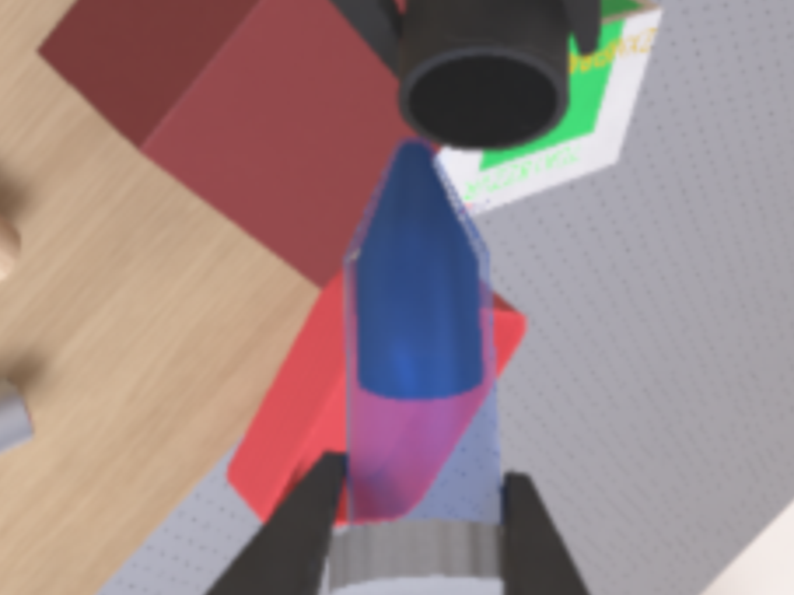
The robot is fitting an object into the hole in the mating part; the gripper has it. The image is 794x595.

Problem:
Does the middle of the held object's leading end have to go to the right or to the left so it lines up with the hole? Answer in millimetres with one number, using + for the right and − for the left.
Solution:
10.9
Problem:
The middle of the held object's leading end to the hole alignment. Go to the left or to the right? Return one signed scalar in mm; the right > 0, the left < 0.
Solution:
10.9
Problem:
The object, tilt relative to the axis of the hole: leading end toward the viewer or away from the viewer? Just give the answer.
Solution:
Toward
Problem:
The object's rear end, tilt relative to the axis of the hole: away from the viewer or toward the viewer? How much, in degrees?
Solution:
Away, 3°
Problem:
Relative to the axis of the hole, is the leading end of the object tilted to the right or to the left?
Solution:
Left
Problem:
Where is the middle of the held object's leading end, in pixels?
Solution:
(412, 145)
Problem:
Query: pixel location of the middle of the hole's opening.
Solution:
(482, 103)
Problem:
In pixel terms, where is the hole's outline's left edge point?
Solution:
(408, 101)
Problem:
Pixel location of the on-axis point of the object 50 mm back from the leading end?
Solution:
(422, 442)
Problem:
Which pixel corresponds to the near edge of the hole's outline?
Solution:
(487, 54)
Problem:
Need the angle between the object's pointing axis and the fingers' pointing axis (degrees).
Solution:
45°
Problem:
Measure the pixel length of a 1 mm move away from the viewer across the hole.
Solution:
3.8
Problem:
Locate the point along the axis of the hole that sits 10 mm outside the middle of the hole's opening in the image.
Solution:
(480, 156)
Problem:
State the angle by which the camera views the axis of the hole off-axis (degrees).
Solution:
54°
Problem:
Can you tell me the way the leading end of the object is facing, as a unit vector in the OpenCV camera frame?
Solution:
[-0.01, -0.95, 0.30]
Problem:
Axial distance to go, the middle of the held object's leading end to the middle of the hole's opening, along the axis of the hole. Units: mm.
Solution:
8.0 mm
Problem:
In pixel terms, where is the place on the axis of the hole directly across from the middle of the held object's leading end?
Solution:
(481, 145)
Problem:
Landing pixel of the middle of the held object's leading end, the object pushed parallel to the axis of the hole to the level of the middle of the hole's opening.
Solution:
(415, 103)
